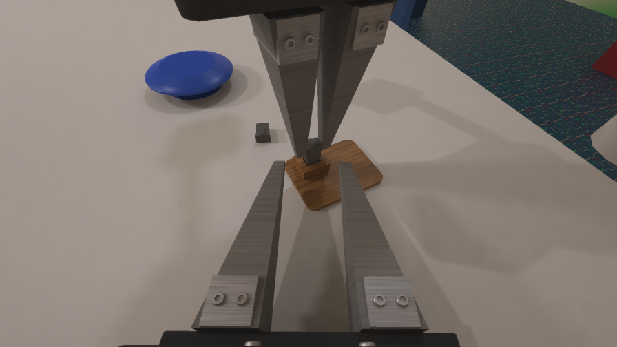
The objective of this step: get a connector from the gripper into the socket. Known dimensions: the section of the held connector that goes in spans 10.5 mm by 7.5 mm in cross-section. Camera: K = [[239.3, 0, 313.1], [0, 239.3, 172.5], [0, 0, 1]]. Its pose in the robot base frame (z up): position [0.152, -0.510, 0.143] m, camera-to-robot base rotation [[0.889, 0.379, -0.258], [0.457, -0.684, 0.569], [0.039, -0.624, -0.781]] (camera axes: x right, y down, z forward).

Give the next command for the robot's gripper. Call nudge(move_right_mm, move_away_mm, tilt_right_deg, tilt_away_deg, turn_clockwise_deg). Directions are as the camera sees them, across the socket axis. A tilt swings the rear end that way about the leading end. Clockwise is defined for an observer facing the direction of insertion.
nudge(0.0, 0.0, 0, 0, 0)
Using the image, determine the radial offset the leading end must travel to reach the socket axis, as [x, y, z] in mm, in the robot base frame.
[0.0, 0.0, 0.0]
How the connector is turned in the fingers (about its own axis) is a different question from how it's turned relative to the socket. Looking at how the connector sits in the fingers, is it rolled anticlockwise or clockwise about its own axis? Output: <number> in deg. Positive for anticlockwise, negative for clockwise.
0
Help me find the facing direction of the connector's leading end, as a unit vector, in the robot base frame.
[0.00, 0.00, -1.00]
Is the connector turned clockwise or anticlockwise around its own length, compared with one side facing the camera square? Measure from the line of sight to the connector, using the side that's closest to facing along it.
anticlockwise
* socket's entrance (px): x=311, y=159
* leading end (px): x=311, y=158
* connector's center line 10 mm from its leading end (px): x=312, y=149
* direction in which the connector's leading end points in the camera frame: [-0.04, 0.62, 0.78]
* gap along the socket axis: 1 mm
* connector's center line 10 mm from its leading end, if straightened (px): x=312, y=149
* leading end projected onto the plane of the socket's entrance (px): x=311, y=159
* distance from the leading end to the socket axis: 0 mm
